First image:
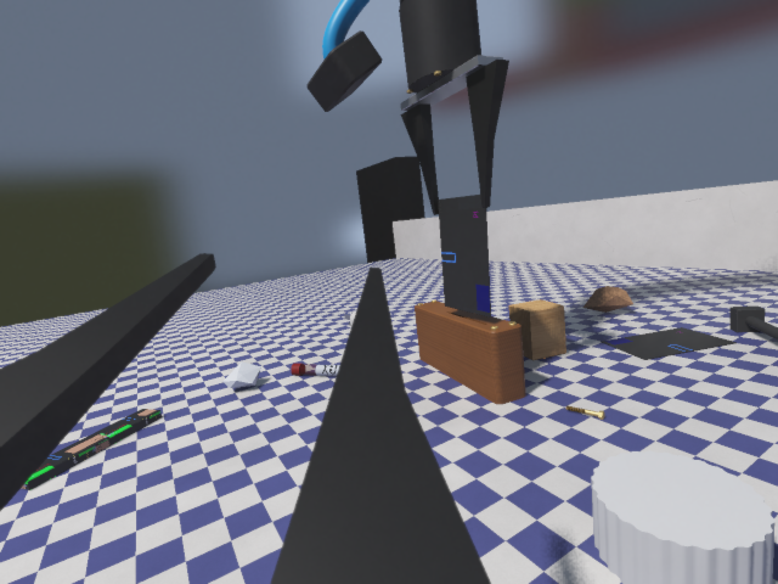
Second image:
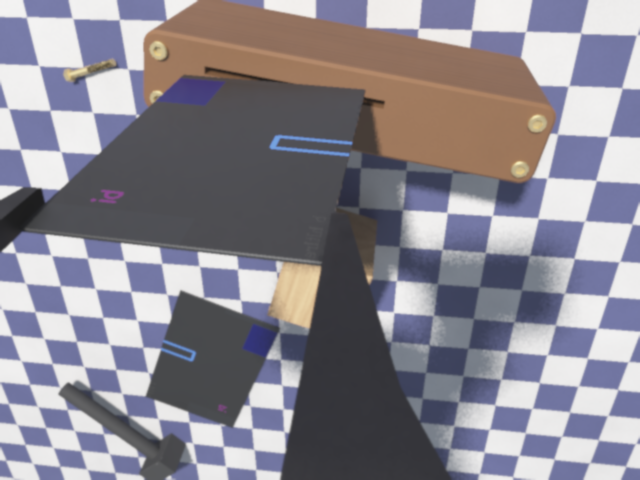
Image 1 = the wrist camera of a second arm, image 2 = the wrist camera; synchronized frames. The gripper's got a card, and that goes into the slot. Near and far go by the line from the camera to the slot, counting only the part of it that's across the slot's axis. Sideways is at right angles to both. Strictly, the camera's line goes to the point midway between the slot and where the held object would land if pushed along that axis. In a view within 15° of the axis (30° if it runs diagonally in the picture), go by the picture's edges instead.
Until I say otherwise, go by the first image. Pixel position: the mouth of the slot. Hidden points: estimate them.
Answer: [465, 317]

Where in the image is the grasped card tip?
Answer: [466, 311]

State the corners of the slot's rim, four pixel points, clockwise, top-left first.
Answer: [446, 312], [449, 311], [488, 324], [485, 324]

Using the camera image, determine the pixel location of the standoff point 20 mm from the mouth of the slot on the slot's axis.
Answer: [463, 292]

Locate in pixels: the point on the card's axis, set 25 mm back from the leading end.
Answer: [464, 279]

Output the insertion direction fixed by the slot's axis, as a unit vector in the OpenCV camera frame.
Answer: [0.12, 0.98, 0.16]

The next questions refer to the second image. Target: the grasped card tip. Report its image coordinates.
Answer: [273, 83]

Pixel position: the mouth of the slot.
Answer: [294, 87]

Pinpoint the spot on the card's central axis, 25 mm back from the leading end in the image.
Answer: [252, 114]

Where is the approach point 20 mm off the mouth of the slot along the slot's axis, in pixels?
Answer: [282, 110]

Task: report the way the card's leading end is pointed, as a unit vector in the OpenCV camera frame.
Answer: [0.15, -0.55, 0.82]

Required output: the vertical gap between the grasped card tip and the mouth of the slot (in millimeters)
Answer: 6.4

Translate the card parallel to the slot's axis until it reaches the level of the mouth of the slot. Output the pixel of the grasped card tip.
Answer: [277, 76]

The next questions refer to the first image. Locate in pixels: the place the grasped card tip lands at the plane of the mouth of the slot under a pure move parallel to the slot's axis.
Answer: [467, 319]

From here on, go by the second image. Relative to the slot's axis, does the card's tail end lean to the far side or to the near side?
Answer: far side

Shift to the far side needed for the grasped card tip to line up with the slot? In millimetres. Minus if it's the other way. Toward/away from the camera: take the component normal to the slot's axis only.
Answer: 0.2

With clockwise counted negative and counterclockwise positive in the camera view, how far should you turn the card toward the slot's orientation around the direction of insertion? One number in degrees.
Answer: -7°

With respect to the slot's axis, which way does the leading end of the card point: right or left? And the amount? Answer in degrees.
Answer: 1° right

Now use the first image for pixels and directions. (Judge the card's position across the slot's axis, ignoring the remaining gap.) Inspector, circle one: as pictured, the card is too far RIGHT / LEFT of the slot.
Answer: Right

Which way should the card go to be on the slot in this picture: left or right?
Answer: left
